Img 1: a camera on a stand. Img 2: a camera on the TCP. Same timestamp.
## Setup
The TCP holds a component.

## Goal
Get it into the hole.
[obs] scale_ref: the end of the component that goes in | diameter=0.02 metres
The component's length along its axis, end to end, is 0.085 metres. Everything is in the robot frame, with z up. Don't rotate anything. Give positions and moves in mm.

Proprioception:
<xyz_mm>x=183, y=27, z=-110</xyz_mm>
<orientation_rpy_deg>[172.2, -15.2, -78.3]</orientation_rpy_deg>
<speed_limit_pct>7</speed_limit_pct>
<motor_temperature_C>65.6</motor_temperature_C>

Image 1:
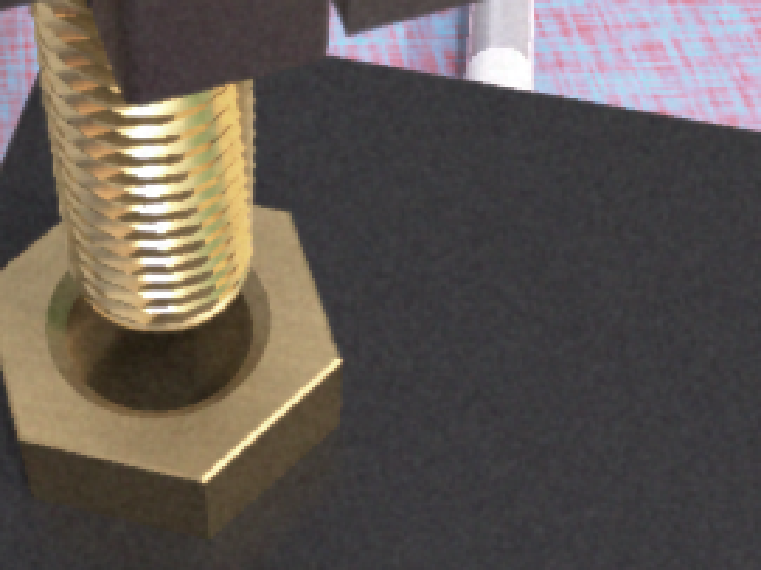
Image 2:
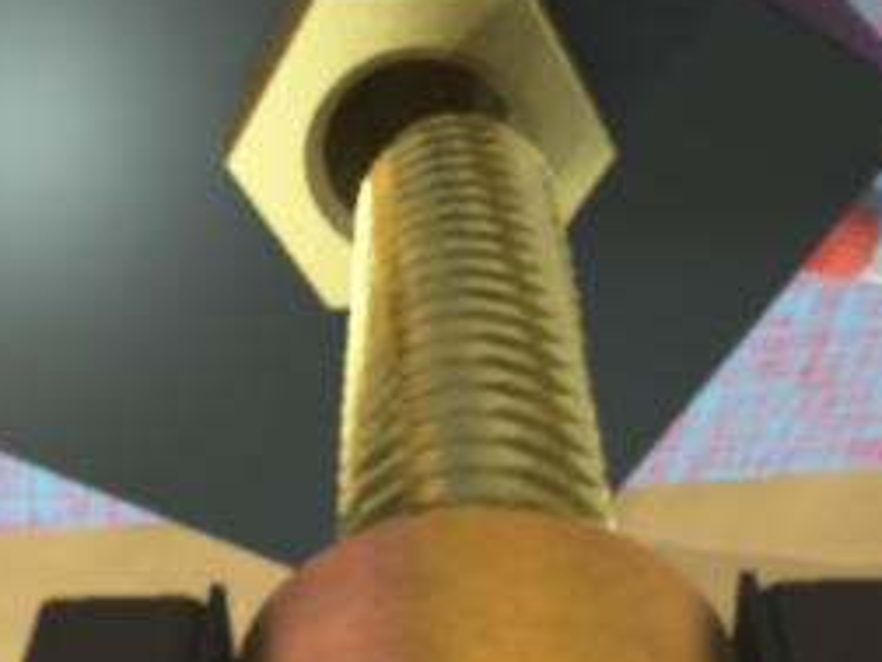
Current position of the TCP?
x=183, y=27, z=-110

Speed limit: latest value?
7%

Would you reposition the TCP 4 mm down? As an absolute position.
x=183, y=27, z=-114
